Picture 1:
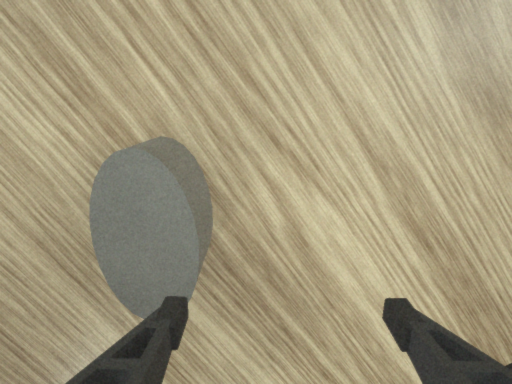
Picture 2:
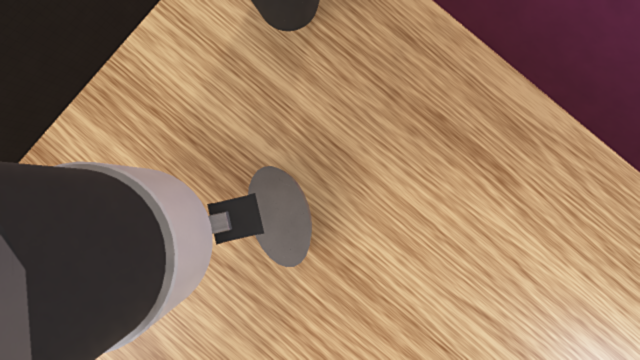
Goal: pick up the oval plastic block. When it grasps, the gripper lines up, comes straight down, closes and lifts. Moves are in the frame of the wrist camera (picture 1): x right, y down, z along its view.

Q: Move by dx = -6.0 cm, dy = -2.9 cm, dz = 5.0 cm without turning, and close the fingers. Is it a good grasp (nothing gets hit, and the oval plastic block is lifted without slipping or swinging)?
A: Yes.
